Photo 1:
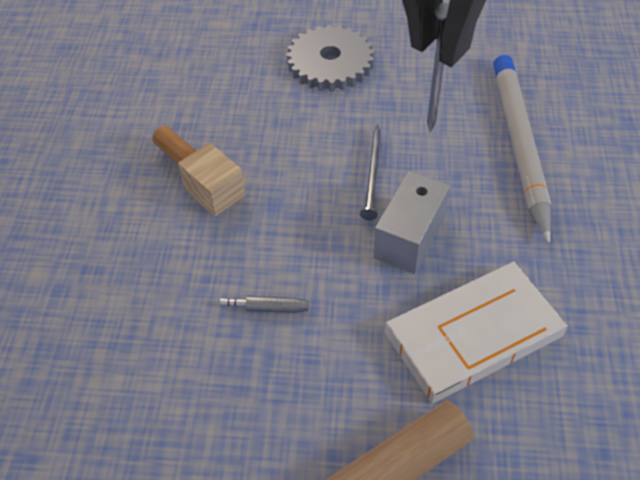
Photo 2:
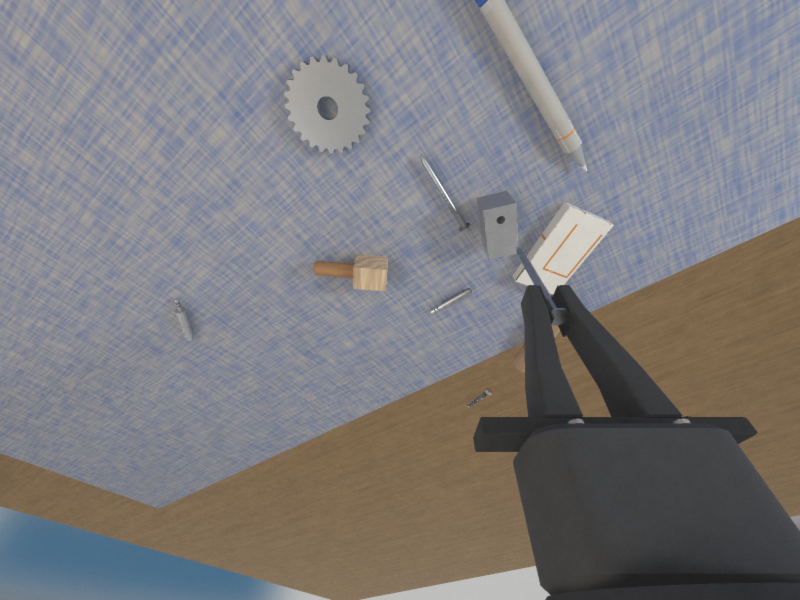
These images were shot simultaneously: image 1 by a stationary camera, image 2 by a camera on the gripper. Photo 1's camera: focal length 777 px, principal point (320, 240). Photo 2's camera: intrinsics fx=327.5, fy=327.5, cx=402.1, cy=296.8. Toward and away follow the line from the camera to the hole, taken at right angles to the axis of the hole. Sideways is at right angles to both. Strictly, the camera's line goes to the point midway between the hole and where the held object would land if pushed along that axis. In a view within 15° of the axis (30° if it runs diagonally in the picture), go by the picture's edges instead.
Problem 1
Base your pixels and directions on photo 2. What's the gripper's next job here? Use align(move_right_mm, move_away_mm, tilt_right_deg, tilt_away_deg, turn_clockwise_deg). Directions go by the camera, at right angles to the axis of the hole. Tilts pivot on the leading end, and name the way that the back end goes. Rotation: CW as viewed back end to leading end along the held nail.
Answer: align(-0.3, 0.4, 0, 0, 0)
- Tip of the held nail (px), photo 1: (430, 132)
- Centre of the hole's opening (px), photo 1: (421, 191)
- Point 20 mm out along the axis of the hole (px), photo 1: (425, 165)
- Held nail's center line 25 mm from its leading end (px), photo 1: (435, 92)
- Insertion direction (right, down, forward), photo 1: [0.02, 0.60, 0.80]
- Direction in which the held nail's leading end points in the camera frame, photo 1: [0.02, 0.60, 0.80]
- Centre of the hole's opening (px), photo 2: (500, 220)
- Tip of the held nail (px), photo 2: (517, 246)
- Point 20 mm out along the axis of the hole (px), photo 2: (507, 231)
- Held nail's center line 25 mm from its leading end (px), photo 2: (529, 267)
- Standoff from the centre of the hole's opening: 43 mm
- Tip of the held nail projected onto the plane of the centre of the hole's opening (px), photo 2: (501, 219)
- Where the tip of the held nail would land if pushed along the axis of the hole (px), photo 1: (422, 190)

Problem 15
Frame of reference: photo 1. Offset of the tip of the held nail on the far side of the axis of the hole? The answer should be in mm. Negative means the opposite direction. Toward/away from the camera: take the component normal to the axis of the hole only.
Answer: 0

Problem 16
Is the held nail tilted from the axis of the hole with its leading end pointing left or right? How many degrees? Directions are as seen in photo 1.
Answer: 0.1° right

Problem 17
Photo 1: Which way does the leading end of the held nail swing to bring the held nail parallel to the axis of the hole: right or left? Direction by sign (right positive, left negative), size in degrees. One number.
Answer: -0.1
